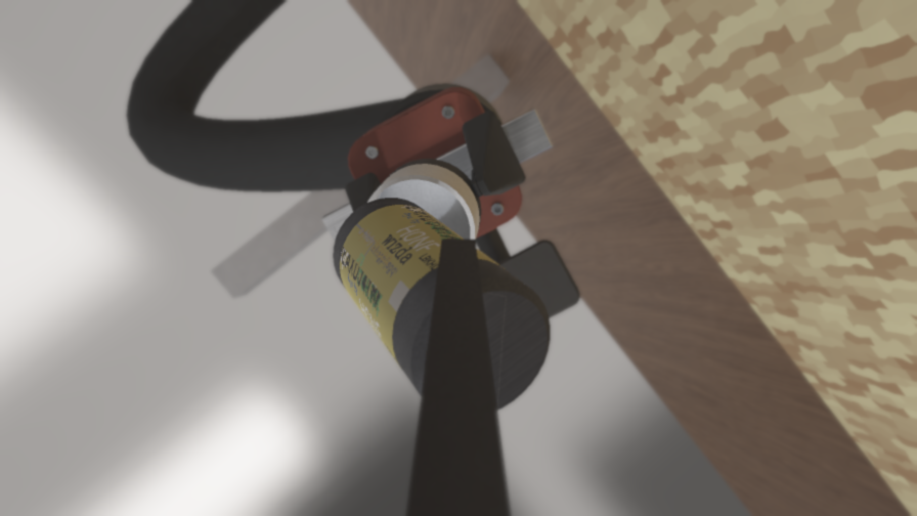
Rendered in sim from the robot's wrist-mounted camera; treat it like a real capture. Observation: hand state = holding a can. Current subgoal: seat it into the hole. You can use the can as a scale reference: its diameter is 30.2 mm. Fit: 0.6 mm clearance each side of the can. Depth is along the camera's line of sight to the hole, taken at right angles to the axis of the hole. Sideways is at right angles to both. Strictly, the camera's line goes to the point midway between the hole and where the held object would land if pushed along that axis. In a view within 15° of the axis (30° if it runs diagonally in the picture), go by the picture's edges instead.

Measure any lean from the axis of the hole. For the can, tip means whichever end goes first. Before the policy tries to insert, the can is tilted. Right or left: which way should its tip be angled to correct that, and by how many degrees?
Right, 25 degrees
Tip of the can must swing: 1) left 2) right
2
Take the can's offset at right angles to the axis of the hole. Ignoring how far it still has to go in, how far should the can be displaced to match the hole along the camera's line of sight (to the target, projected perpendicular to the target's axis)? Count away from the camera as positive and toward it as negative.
-3.5 mm
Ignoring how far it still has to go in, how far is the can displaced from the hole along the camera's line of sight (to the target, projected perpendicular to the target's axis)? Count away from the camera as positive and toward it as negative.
+3.5 mm
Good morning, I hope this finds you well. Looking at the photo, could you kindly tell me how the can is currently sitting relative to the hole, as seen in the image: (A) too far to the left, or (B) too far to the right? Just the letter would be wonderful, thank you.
A
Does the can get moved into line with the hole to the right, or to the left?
right
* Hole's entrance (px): (417, 231)
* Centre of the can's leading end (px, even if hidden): (385, 248)
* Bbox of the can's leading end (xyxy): [338, 202, 429, 293]
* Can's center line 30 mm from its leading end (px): (423, 287)
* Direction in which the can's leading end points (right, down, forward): [-0.40, -0.32, 0.86]
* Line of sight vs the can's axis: 26 degrees
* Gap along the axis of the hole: 15.7 mm
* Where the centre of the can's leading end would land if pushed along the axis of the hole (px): (396, 231)
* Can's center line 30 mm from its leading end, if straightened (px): (358, 290)
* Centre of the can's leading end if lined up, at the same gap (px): (408, 248)
